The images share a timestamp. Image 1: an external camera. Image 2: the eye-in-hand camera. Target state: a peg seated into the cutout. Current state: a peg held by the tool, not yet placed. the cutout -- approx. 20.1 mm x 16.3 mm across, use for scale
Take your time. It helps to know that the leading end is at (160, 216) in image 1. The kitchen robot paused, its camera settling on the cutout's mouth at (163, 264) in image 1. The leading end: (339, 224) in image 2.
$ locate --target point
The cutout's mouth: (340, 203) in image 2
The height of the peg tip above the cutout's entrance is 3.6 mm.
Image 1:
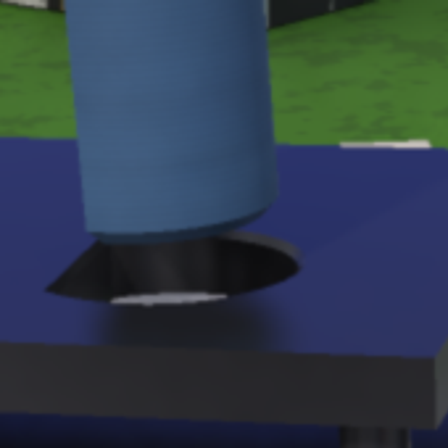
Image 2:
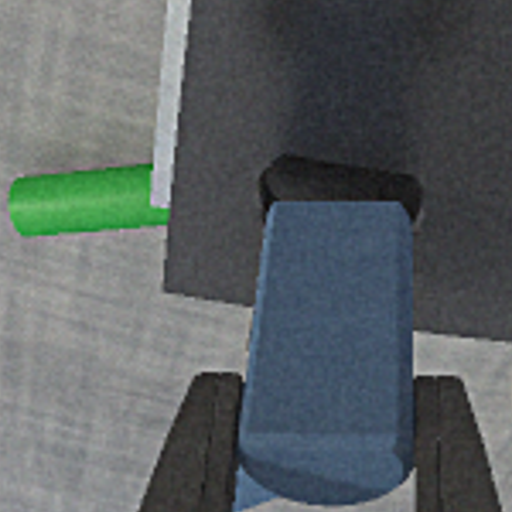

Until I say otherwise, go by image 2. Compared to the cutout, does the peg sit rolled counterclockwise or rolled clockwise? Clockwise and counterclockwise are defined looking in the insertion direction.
Counterclockwise
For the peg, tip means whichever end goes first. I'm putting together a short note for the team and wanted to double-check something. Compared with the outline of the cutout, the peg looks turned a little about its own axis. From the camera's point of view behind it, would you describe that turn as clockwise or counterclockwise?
Counterclockwise
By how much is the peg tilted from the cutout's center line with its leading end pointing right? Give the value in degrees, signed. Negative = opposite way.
0
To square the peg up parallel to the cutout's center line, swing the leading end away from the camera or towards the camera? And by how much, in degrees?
2° towards
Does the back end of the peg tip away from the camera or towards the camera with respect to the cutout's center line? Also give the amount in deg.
2° towards
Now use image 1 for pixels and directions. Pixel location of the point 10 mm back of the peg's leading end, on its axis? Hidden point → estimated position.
(149, 82)
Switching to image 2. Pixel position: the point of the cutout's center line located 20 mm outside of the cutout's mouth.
(331, 333)
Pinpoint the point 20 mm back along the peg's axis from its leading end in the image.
(331, 355)
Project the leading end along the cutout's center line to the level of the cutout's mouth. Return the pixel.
(340, 202)
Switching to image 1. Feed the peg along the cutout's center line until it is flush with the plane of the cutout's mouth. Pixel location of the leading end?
(162, 263)
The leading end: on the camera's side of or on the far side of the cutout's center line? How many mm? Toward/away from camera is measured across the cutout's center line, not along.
0.0 mm
